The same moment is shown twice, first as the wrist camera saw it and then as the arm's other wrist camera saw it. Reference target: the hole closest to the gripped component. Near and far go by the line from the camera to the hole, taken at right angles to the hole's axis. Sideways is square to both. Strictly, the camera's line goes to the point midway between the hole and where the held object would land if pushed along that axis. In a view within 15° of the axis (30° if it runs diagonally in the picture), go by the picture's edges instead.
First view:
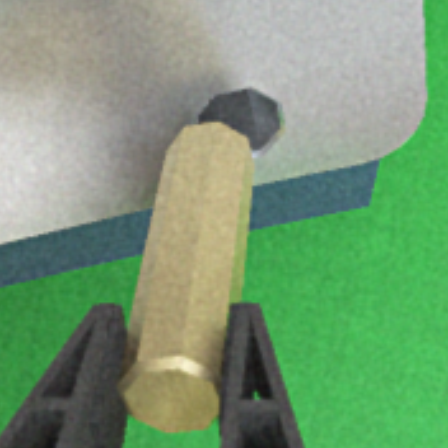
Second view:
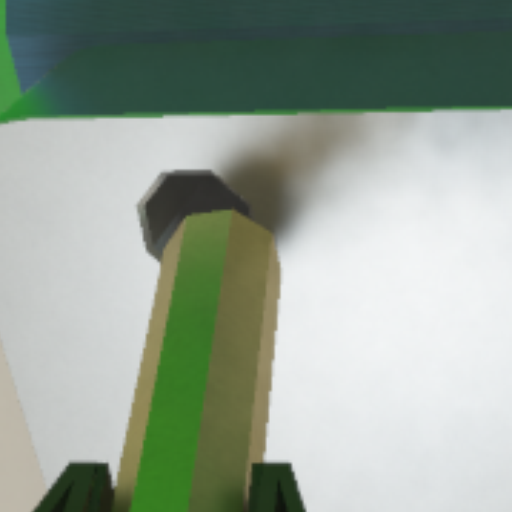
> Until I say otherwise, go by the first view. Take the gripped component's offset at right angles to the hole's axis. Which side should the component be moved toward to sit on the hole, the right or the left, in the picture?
right

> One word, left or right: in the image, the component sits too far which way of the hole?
left

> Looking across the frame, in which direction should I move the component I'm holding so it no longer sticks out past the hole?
To the right.

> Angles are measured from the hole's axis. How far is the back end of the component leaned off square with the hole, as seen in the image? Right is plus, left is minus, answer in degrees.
-10°

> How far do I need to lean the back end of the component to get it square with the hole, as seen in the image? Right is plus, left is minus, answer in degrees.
10°

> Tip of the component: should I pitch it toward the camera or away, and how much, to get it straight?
Toward, 8°

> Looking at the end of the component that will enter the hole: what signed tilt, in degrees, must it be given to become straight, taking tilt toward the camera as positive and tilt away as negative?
8°

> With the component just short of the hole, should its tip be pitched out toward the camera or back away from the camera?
Out toward the camera
